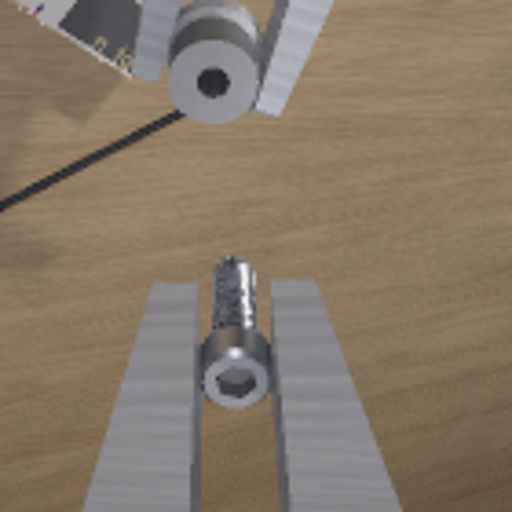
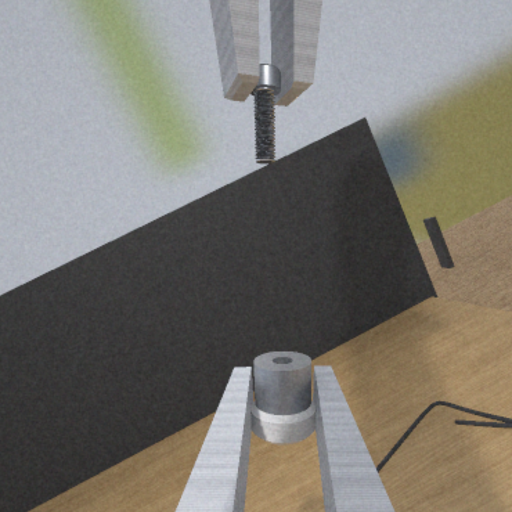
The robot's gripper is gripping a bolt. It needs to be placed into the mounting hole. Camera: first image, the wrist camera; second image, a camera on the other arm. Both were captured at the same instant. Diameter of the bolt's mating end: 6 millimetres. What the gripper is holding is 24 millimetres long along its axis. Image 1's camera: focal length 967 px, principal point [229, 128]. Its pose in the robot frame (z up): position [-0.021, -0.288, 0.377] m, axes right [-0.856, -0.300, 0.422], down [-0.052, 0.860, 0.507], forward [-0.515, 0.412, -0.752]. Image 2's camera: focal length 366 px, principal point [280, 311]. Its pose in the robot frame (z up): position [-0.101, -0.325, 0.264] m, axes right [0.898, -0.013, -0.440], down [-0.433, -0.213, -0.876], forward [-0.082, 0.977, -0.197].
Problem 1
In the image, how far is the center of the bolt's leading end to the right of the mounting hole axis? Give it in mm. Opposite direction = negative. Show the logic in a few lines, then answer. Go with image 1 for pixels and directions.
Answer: Tip at [233, 272], mounting hole at [213, 82]
Gap along the axis ≈ 59.1 mm
Pushed straight in, it lands at [227, 104]
Its miss has a component of 14.3 px to the right
Scale that way ≈ 5.01 px/mm
Offset = 14.3 / 5.01 = 2.9 mm
Answer: 2.9
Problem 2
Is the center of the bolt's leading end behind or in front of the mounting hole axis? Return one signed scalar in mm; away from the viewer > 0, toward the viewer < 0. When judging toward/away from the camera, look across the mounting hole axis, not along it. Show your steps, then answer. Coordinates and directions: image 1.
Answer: Image 1: tip at [233, 272], mounting hole at [213, 82]
Image 2: tip at [265, 162], mounting hole at [282, 360]
Let g be the gap along the axis, d the offset away from image 1's camera, and s the offset to the right in image 1
s ≈ 2.9 mm
In image 1 it looks 27.5 mm out along the axis: 0.39 g + 0.92 d - 0.02 s = 27.5
In image 2 it looks 56.8 mm out along the axis: 0.94 g + 0.32 d - 0.11 s = 56.8
Solving: g = 59.1 mm, d = 4.9 mm
Answer: 4.9
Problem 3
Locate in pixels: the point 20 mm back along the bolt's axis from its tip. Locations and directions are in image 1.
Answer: [235, 362]
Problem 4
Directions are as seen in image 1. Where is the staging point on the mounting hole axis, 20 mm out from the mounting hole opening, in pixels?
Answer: [213, 126]
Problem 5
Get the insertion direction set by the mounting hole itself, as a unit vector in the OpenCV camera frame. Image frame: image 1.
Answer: [-0.01, -0.44, 0.90]
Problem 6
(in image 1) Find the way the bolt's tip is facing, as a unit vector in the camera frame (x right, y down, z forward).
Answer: [-0.01, -0.44, 0.90]
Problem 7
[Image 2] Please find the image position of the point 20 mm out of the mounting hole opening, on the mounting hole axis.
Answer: [281, 297]
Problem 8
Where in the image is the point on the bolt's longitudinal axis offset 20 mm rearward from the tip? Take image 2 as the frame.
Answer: [264, 85]
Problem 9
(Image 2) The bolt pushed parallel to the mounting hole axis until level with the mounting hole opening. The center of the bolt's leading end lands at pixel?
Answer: [269, 356]
